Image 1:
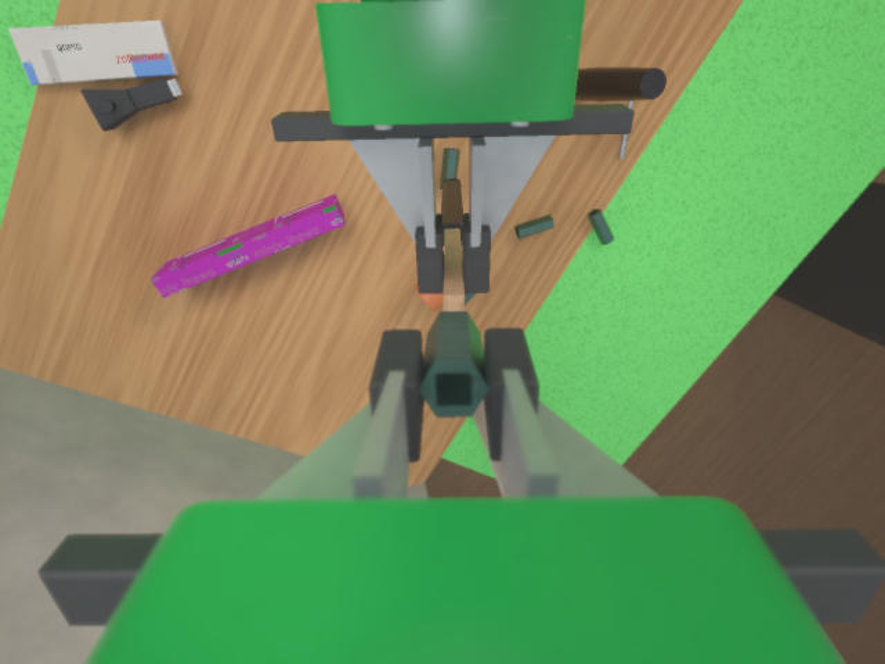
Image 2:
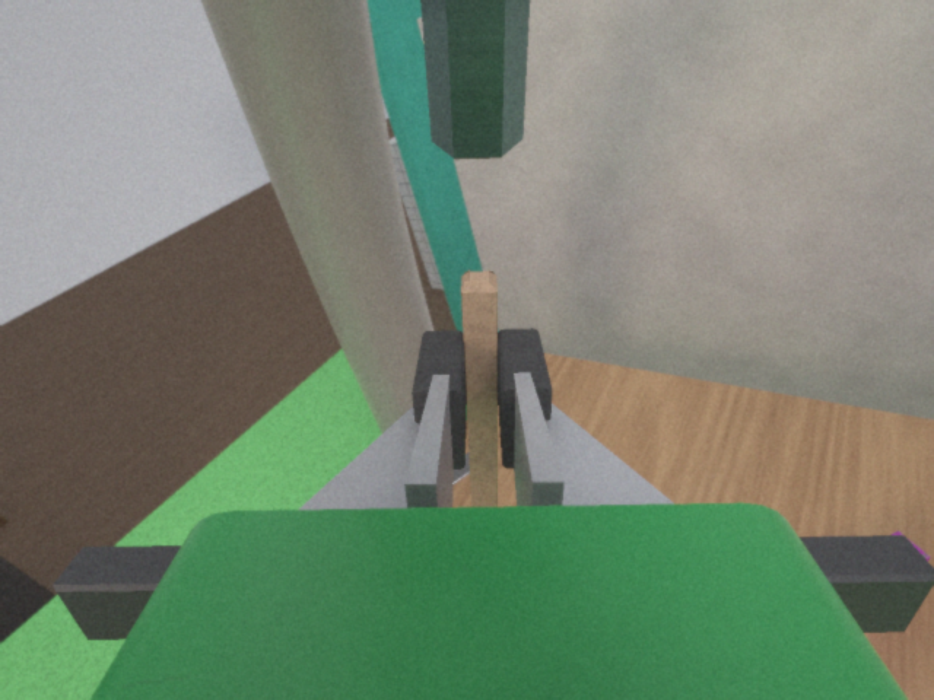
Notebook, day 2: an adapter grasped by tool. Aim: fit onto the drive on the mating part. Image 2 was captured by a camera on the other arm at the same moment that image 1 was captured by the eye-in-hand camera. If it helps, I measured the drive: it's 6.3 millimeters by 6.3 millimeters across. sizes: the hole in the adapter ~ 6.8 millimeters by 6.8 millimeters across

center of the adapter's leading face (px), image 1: (453, 333)
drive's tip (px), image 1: (454, 307)
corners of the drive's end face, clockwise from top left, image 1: (445, 299), (462, 299), (462, 315), (445, 315)
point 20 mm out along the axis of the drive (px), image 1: (454, 340)
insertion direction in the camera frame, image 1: [0.01, -0.46, 0.89]
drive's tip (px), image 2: (479, 276)
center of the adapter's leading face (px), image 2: (477, 142)
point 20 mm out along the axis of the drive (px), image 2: (476, 160)
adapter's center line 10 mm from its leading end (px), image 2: (476, 65)
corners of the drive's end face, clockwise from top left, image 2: (464, 269), (493, 269), (494, 282), (464, 283)
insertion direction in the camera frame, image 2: [0.03, 0.81, 0.58]
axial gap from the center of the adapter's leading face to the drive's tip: 23.8 mm
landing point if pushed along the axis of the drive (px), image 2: (480, 287)
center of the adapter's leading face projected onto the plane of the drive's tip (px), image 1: (453, 294)
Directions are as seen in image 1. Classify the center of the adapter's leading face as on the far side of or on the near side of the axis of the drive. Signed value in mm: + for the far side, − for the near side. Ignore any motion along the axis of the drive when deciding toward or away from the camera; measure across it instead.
-4.2
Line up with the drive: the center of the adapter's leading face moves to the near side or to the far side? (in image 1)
far side
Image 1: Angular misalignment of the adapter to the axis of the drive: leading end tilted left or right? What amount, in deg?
0°
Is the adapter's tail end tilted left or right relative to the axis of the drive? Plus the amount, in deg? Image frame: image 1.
0°
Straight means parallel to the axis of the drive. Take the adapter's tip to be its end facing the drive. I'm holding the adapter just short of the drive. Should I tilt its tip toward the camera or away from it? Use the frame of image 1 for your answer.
Toward the camera.
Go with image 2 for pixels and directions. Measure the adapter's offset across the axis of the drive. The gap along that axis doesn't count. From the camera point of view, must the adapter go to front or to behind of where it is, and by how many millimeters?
To behind, 4.2 mm
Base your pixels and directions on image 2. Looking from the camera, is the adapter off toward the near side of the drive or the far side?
Near side
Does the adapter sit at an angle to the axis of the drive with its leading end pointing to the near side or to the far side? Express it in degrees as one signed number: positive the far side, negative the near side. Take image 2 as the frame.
+9
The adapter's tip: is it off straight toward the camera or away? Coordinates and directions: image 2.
Away, by 9°.
